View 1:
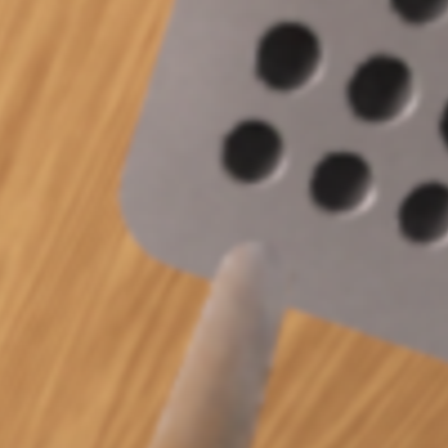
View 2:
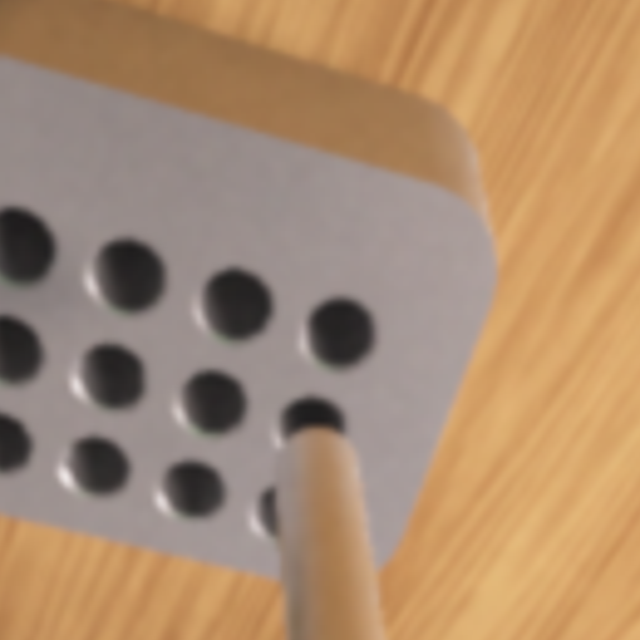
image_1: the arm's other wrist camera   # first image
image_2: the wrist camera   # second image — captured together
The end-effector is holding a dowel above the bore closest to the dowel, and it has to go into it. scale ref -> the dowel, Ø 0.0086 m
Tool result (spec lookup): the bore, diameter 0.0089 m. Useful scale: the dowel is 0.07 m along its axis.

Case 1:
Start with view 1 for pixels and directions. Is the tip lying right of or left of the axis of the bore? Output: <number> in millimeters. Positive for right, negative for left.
+2.7
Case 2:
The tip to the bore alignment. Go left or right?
Left
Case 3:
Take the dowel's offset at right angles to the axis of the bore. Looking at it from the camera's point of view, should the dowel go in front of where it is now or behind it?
front
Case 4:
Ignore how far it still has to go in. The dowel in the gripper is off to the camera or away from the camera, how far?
Away from the camera, 3.4 mm.
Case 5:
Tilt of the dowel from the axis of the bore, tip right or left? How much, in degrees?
4° right
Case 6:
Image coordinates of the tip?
x=255, y=277
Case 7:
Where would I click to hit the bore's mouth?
x=252, y=153
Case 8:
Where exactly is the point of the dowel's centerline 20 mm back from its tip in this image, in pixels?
x=232, y=350
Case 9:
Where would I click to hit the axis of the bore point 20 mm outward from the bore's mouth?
x=245, y=198
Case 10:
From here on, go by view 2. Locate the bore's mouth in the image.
x=339, y=335
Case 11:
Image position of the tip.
x=315, y=467
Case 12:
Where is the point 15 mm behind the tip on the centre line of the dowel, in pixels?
x=324, y=550
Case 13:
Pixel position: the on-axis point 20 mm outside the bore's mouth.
x=339, y=415
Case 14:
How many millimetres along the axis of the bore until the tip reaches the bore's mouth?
37.3 mm
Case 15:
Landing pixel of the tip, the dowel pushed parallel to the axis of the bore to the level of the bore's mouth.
x=319, y=307
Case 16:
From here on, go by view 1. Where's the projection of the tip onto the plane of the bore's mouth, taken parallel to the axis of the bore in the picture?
x=267, y=179
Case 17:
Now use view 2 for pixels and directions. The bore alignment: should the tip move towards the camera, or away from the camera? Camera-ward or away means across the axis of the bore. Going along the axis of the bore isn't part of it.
Away
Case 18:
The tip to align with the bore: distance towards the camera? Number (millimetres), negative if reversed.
-3.6
